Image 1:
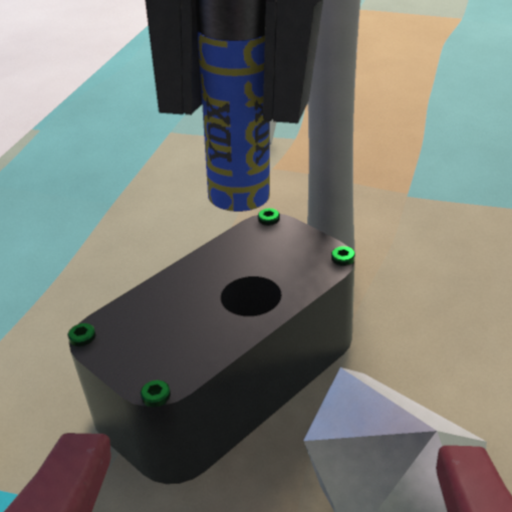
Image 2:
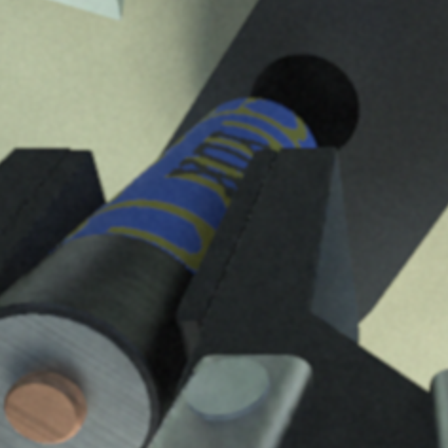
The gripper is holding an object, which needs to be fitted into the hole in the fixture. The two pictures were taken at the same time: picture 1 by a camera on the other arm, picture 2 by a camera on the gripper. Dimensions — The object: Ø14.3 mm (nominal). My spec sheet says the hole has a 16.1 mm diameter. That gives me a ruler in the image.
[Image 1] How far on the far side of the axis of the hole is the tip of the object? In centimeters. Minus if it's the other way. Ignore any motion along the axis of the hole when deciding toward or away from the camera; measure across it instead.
-0.14

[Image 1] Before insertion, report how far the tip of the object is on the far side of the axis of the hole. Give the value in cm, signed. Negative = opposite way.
-0.14

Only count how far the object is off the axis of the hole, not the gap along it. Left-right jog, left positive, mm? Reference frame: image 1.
-0.7 mm

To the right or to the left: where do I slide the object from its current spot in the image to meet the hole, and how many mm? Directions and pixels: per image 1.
To the right, 0.7 mm

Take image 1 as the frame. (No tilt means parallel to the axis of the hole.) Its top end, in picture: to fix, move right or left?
left

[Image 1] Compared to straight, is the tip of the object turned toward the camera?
Yes

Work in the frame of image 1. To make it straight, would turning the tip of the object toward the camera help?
No
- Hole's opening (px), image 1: x=251, y=295
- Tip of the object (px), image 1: x=238, y=196
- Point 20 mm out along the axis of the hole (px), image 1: x=245, y=234
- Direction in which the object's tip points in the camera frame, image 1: [-0.03, 0.78, 0.62]
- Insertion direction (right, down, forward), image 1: [0.02, 0.76, 0.65]
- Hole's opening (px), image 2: x=304, y=107
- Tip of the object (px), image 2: x=256, y=157
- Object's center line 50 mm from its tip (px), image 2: x=50, y=402
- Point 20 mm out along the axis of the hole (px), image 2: x=276, y=143
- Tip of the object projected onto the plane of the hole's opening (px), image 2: x=306, y=97
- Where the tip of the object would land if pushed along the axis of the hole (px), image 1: x=248, y=299

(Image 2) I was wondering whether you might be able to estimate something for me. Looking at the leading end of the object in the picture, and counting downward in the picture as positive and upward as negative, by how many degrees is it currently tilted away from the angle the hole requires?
-3°

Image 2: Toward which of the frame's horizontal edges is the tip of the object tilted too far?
Toward the top edge
